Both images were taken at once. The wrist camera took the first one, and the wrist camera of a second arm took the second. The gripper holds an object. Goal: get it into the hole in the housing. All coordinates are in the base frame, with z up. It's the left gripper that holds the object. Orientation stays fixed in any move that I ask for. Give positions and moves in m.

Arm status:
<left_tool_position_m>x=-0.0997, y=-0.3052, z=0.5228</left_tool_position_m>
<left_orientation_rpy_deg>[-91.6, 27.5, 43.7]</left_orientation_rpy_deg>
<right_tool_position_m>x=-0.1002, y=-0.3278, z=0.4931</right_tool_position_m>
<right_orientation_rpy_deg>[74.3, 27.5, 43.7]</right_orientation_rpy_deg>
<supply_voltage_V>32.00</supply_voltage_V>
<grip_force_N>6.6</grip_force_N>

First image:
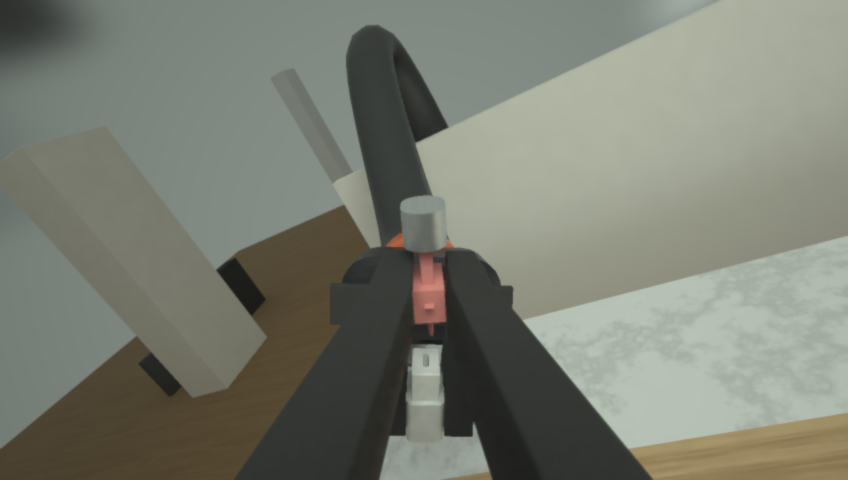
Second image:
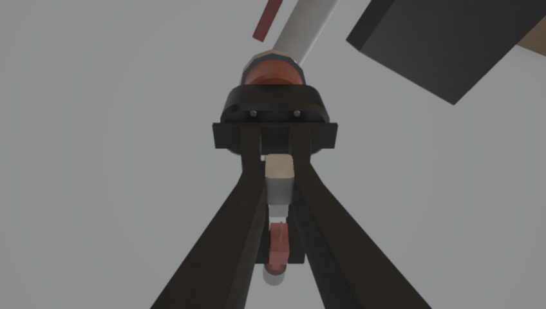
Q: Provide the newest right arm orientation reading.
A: [74.3, 27.5, 43.7]
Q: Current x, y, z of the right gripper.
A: x=-0.1002, y=-0.3278, z=0.4931
